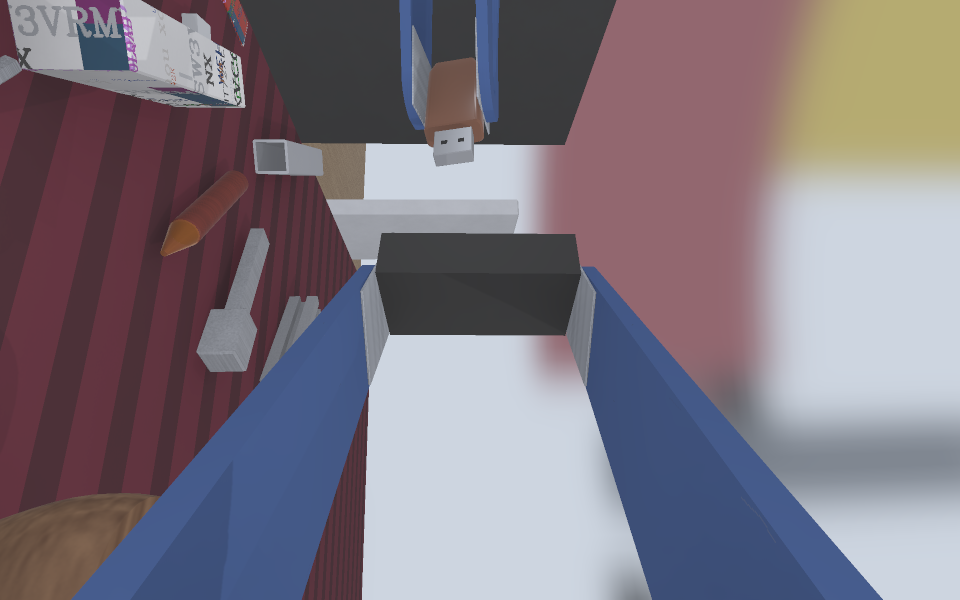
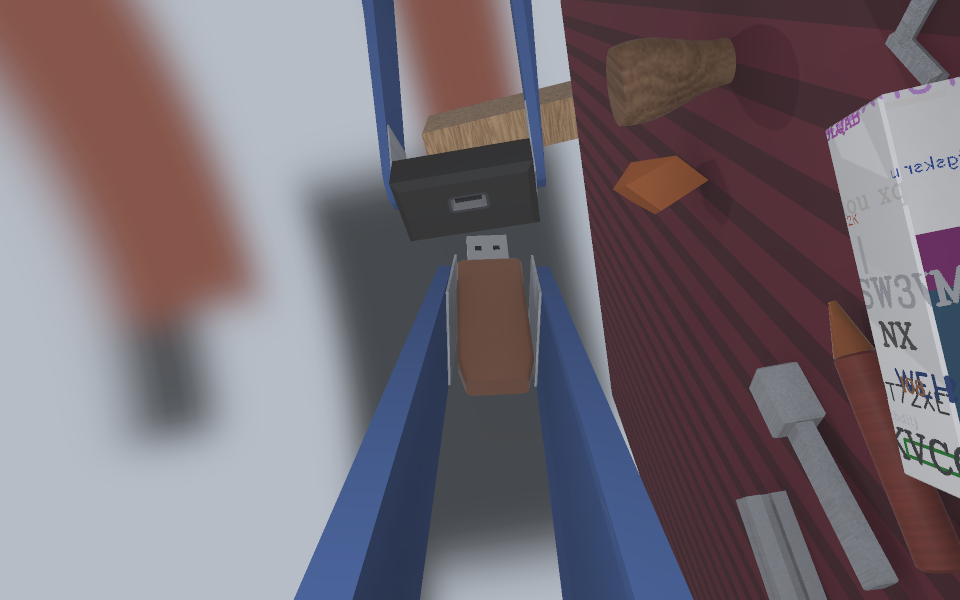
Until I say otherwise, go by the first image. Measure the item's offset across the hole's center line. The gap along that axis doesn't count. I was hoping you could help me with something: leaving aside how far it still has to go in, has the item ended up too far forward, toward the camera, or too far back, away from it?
forward

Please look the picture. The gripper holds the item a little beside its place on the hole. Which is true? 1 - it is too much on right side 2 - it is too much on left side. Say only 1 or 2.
2
